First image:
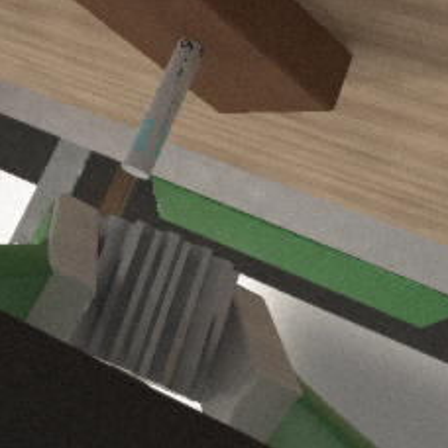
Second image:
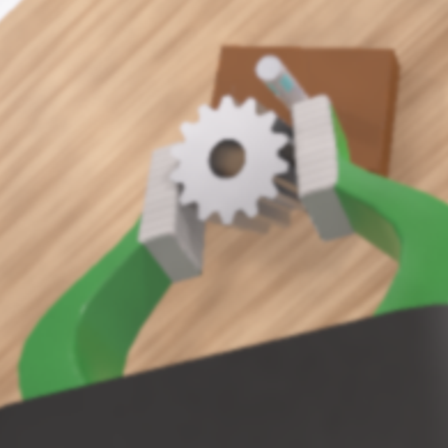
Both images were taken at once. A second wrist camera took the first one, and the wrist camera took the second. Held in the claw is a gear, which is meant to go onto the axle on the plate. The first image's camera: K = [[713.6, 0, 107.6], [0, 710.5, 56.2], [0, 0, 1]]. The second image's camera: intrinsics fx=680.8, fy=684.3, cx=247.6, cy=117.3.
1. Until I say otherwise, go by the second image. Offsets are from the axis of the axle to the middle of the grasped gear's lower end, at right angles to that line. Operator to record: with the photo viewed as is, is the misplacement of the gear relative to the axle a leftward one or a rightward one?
Rightward

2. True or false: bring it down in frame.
False

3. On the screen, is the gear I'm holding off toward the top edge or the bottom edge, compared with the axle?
bottom

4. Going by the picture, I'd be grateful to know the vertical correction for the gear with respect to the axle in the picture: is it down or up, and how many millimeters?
Up, 37.9 mm

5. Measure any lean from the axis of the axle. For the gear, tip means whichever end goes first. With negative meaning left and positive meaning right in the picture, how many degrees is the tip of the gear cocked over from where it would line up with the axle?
2°

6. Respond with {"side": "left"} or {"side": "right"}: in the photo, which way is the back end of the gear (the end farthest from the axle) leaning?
{"side": "left"}

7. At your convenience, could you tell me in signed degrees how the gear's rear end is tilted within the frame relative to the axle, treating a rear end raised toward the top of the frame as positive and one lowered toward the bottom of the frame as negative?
-3°

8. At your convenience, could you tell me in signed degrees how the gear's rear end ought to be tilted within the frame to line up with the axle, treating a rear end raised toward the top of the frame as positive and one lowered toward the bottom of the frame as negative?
+3°
